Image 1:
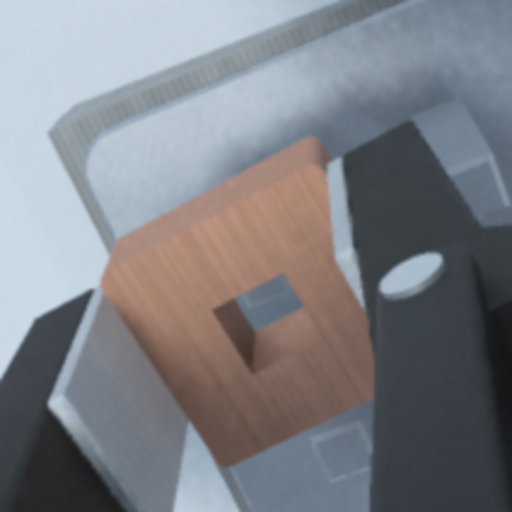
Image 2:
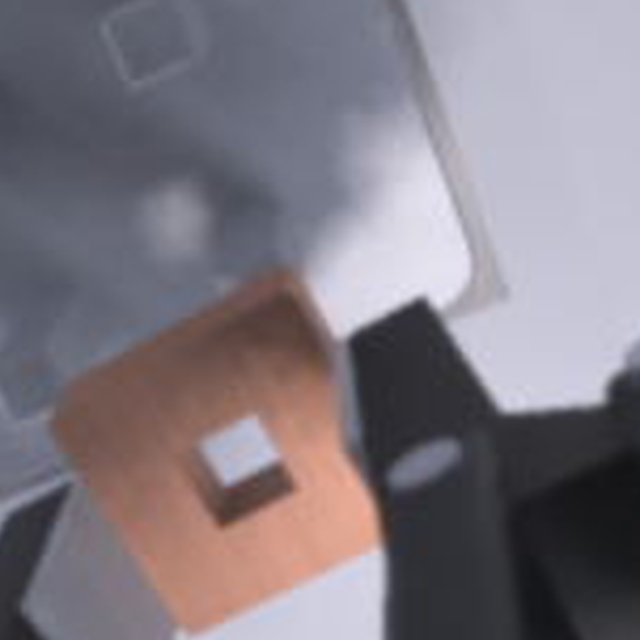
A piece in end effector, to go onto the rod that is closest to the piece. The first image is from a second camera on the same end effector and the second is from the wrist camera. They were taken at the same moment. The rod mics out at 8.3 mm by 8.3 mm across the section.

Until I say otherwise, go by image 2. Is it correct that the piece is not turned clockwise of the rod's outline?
Yes

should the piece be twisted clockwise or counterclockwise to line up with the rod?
clockwise

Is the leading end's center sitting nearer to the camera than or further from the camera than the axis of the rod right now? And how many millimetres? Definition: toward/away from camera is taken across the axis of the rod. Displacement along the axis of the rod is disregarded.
Further, 8 mm

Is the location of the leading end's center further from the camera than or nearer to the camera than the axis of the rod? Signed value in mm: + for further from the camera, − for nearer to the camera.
+8

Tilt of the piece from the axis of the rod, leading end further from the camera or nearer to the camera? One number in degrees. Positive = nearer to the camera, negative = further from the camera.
-1
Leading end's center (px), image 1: [269, 284]
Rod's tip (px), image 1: [263, 275]
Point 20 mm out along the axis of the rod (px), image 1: [259, 334]
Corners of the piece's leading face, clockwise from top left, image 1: [110, 242], [316, 131], [423, 326], [227, 422]
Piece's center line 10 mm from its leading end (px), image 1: [267, 320]
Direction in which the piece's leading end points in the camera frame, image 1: [0.00, -0.40, 0.92]
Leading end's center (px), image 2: [241, 432]
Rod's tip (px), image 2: [258, 295]
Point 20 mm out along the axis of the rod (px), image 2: [254, 346]
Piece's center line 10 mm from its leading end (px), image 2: [237, 469]
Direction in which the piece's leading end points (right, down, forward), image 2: [0.00, -0.40, 0.92]
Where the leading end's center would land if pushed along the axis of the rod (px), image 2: [247, 361]
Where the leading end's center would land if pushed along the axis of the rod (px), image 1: [273, 219]
